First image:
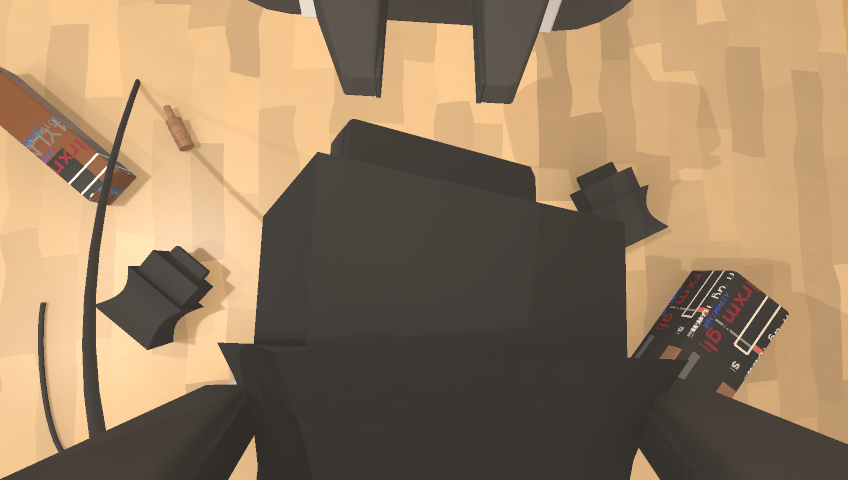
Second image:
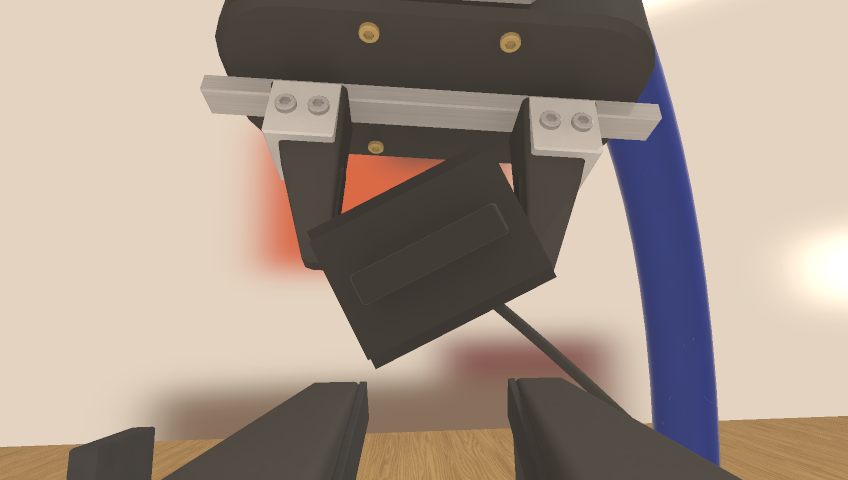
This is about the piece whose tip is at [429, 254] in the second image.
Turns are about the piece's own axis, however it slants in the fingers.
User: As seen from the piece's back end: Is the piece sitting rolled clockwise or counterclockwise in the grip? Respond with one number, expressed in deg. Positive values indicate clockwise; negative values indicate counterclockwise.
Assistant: 30.2
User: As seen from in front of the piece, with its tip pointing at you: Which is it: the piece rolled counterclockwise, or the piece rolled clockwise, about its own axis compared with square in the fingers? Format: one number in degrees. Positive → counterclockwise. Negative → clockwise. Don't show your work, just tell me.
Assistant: 30.2
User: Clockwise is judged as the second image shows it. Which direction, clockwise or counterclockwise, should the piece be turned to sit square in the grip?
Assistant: Clockwise
